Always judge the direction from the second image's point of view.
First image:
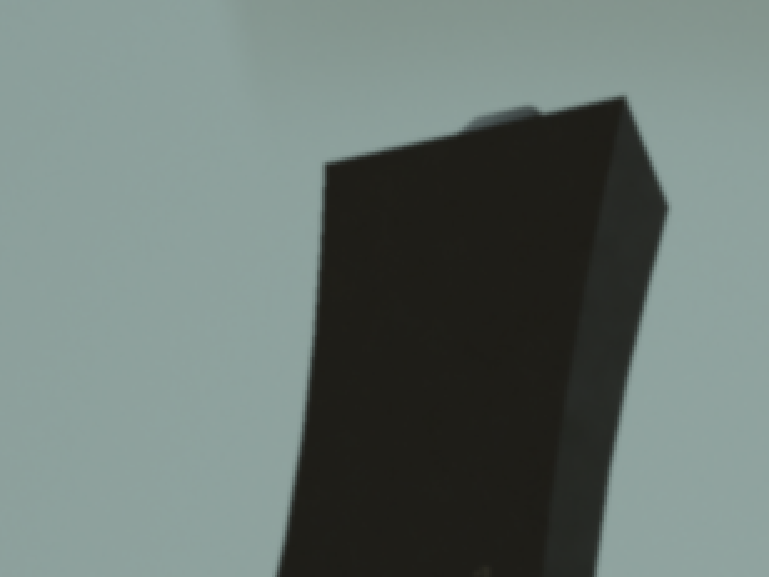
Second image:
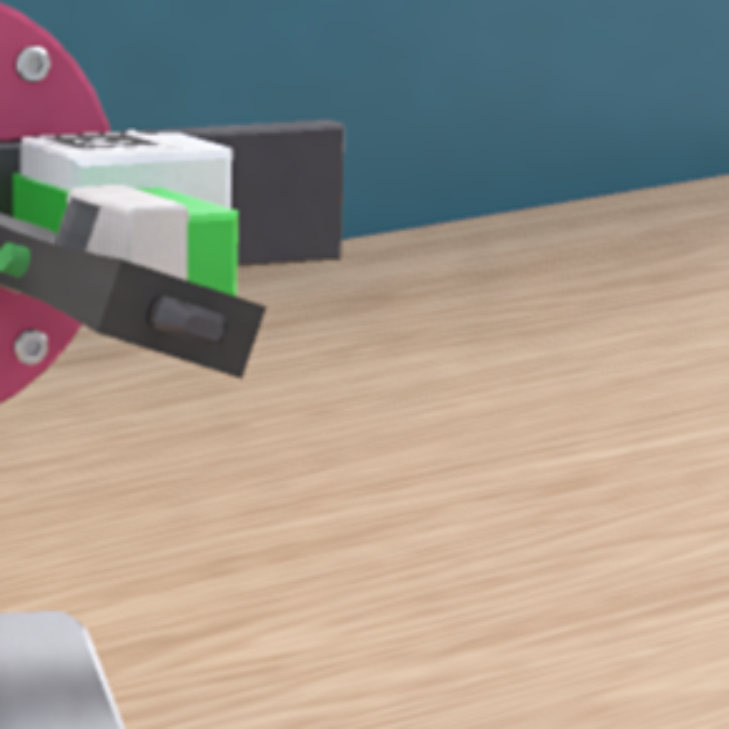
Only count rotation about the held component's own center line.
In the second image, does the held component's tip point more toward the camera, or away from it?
Toward
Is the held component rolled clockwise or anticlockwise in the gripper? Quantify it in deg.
20 degrees clockwise
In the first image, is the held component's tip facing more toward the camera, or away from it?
Away
